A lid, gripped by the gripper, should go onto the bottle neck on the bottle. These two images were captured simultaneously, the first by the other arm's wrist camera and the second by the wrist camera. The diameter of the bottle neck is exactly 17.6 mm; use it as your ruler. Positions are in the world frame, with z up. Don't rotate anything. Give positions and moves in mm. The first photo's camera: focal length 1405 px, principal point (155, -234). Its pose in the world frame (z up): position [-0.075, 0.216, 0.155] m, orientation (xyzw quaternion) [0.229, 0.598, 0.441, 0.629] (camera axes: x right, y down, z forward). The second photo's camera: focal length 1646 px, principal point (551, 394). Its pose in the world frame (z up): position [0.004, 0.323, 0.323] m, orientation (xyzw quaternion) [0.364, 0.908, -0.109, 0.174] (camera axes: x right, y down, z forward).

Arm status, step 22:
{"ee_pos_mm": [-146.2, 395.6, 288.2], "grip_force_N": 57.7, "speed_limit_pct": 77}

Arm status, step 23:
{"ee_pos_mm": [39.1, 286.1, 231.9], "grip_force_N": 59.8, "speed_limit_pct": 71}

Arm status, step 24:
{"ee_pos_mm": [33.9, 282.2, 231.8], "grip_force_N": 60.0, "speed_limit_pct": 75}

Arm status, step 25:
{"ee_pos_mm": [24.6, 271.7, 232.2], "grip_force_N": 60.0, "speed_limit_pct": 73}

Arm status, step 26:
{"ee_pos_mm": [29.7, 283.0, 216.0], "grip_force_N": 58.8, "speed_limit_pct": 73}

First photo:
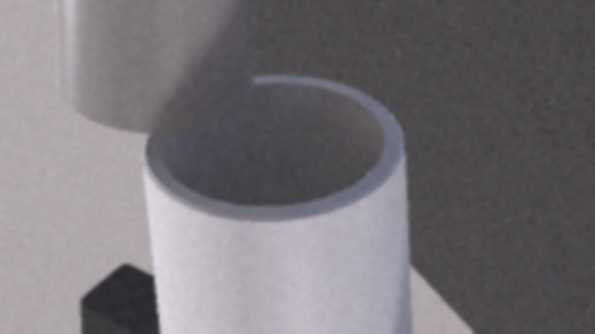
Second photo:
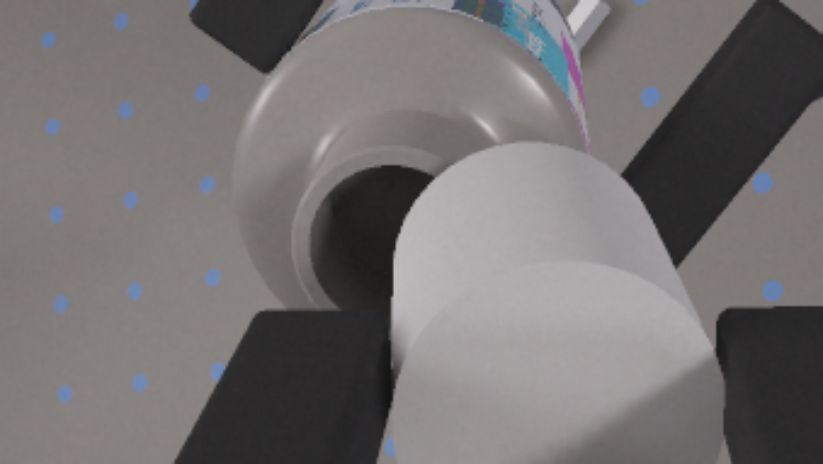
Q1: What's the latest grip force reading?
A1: 58.8 N

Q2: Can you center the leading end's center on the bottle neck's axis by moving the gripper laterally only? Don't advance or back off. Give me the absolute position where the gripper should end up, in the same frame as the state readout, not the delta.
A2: [36.3, 275.1, 221.1]

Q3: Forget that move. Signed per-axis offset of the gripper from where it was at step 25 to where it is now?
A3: [5.1, 11.3, -16.2]

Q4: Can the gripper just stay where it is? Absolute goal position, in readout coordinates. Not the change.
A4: [29.7, 283.0, 216.0]
